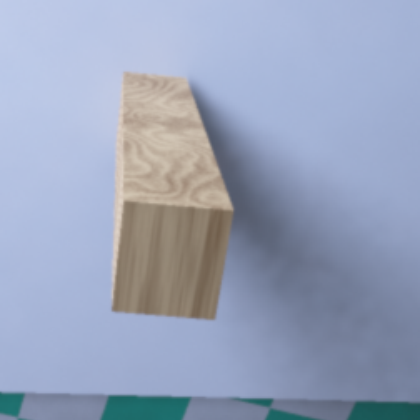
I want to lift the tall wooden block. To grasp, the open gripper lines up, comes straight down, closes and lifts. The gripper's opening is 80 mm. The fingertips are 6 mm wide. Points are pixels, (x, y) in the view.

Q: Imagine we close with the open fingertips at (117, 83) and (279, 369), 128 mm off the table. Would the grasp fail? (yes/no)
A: yes
